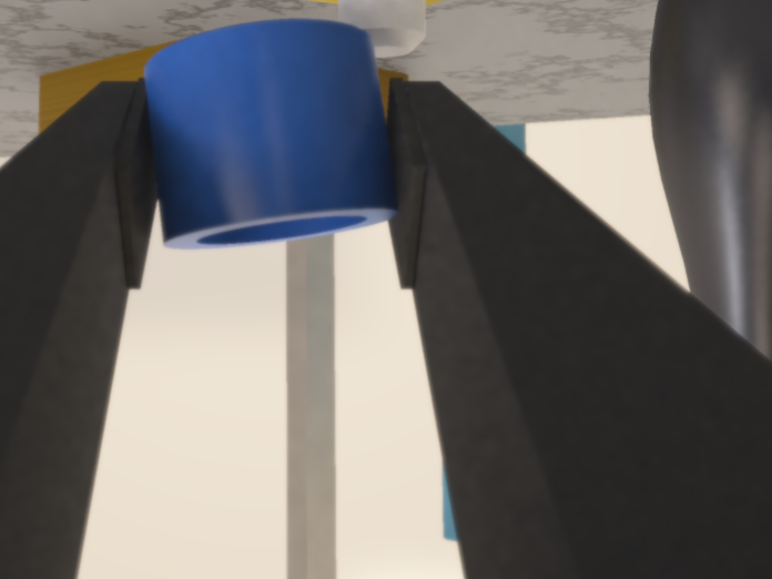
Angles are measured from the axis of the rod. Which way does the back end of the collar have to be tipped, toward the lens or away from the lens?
Away from the lens
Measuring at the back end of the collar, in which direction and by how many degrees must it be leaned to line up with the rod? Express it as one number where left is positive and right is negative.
+7.9°
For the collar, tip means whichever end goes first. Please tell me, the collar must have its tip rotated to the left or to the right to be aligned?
To the right.
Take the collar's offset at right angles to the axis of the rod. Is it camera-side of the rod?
Yes.
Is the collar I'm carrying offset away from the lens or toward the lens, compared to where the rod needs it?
It's offset toward the lens.
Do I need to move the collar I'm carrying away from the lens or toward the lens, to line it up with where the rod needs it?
I need to move it away from the lens.
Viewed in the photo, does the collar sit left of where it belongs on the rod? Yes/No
Yes
